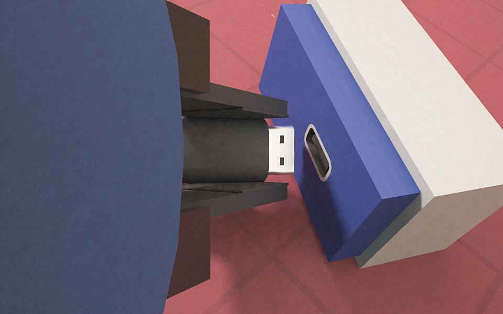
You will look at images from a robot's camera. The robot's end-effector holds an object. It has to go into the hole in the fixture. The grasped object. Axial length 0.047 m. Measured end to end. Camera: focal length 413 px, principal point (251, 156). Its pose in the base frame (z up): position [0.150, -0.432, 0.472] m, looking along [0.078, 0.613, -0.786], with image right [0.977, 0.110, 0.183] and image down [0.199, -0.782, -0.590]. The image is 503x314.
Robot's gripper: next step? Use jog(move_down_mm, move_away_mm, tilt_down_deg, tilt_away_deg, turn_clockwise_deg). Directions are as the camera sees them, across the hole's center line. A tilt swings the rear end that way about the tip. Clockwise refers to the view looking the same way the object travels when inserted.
jog(1.6, -6.3, 7, -4, -37)
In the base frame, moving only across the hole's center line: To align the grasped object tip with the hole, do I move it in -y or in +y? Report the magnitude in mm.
-y, 4.5 mm
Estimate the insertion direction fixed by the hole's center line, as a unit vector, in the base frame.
[0.92, 0.38, 0.00]
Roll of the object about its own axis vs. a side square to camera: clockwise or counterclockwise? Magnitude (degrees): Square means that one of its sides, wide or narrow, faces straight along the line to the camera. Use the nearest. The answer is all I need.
0°
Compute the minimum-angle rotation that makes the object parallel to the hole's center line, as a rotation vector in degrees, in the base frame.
[0, 0, 8]
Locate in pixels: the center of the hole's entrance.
(317, 152)
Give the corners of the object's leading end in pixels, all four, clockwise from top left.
(287, 126), (294, 125), (294, 175), (287, 173)
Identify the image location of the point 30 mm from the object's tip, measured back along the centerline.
(189, 150)
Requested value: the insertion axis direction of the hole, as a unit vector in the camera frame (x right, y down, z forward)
[0.94, -0.12, 0.31]
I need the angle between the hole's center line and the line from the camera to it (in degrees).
63°
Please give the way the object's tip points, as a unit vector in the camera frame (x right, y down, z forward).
[0.97, 0.00, 0.24]
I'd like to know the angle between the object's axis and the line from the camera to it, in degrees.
71°
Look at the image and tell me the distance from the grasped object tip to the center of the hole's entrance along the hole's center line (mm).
5.2 mm
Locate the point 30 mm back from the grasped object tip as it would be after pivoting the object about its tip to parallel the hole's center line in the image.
(191, 162)
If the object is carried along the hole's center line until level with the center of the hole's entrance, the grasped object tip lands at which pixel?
(307, 148)
